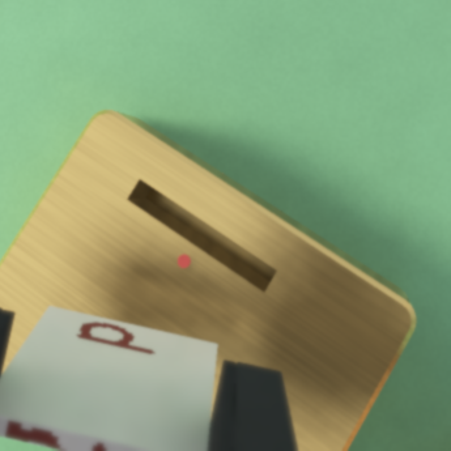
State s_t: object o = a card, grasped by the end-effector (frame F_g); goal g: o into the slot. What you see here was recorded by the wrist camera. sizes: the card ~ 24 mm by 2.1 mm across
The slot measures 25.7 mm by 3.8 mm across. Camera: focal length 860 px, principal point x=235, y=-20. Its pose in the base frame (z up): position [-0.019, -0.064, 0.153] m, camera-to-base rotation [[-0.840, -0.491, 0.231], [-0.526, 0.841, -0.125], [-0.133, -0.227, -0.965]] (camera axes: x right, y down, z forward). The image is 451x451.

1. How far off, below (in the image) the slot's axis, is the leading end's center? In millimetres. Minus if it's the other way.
12.4

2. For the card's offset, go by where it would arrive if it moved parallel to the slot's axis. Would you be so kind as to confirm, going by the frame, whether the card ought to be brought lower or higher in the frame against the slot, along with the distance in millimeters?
Higher, 12.4 mm

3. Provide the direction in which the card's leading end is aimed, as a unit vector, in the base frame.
[0.20, -0.10, -0.98]

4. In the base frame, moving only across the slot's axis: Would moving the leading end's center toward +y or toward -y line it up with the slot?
-y

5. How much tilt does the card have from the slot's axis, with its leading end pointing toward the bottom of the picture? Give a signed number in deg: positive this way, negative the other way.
-11

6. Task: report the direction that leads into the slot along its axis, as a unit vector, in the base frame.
[0.00, 0.00, -1.00]

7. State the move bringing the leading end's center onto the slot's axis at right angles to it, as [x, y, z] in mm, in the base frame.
[0.3, -14.4, 0.0]

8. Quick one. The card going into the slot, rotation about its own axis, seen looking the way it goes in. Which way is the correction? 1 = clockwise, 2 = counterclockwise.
1

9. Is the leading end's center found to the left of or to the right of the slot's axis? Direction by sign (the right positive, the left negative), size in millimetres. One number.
-7.4

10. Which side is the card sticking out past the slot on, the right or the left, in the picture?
left

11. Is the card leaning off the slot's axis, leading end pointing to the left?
Yes

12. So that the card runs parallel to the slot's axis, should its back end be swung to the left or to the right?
Left
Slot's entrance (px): x=200, y=234
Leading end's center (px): x=131, y=331
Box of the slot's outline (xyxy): [126, 178, 277, 292]
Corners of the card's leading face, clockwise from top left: x=49, y=305, x=217, y=343, x=214, y=358, x=46, y=320
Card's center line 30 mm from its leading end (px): x=92, y=437
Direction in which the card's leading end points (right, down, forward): [0.02, 0.04, 1.00]
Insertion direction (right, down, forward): [0.13, 0.23, 0.96]
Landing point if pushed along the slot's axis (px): x=151, y=318
